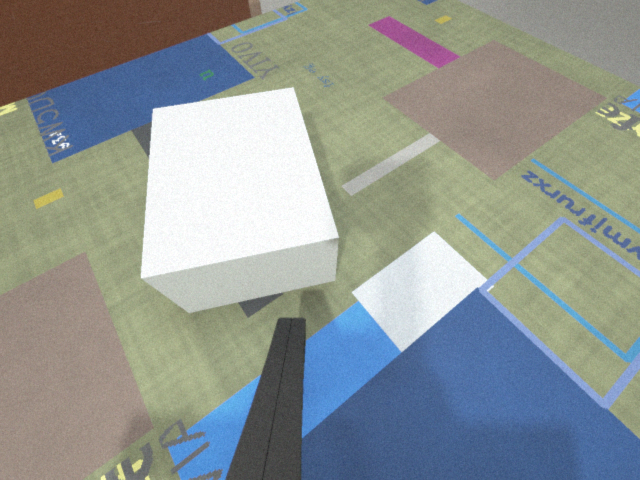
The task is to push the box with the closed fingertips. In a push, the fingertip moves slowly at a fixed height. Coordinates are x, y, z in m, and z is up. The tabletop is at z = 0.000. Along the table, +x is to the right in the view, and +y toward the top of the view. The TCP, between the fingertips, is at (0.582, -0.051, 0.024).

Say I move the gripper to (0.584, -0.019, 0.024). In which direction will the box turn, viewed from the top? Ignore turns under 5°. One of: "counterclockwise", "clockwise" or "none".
counterclockwise

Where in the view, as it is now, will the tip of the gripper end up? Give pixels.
(302, 236)

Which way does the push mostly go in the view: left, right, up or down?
up

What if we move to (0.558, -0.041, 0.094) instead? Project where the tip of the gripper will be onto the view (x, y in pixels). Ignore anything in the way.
(40, 101)

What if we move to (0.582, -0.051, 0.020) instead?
(294, 329)

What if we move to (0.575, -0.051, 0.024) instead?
(269, 325)
